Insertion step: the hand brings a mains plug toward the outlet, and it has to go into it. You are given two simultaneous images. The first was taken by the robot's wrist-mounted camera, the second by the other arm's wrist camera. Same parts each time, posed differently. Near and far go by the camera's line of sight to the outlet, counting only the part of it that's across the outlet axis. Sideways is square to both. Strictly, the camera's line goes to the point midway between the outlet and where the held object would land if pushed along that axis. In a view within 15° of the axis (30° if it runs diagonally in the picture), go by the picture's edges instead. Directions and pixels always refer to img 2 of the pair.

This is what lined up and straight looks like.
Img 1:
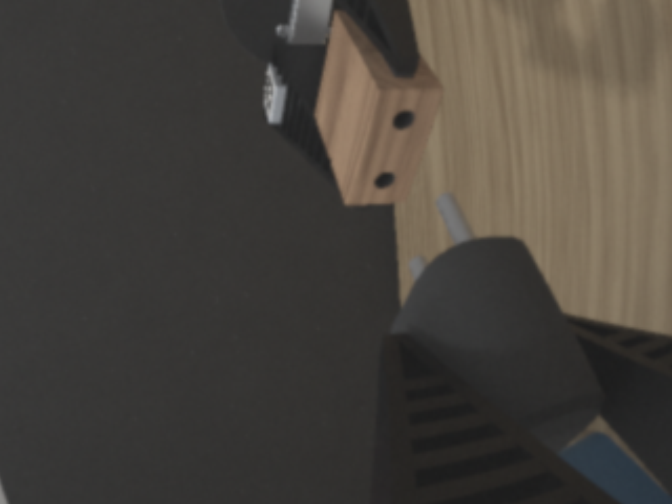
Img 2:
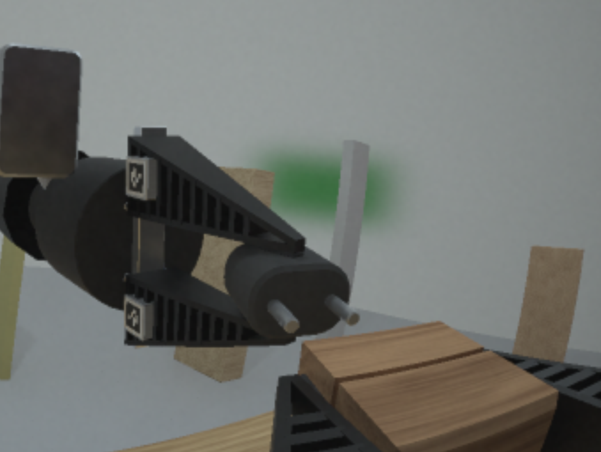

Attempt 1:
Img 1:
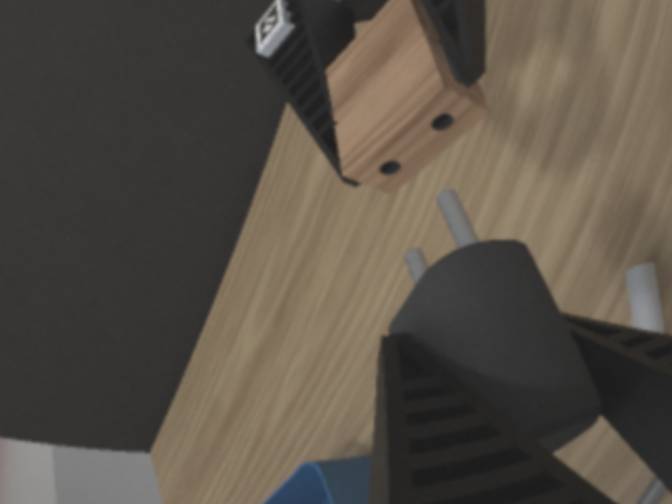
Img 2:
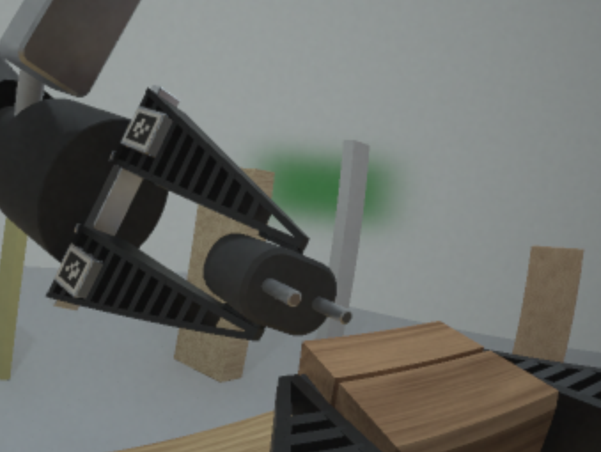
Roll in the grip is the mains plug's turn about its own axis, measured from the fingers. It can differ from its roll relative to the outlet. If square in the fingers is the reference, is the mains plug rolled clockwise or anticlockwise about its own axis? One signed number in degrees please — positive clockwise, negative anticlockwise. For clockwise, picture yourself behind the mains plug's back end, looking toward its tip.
+2
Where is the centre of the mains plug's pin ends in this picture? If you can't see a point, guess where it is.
(322, 308)
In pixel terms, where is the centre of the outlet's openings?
(369, 365)

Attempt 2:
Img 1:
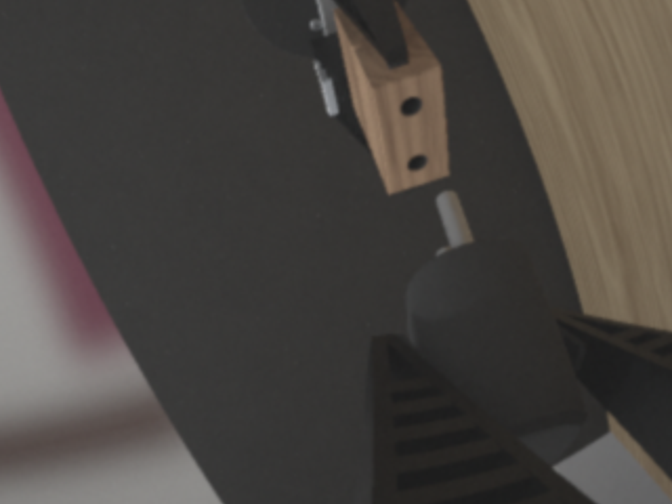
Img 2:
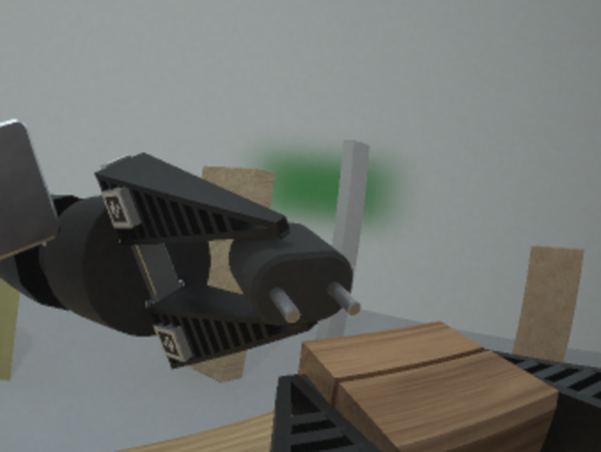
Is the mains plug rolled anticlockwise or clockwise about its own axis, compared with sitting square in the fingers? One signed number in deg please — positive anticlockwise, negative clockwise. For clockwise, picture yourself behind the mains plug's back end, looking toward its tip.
+20
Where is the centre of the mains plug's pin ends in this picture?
(325, 313)
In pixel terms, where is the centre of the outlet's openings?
(369, 365)
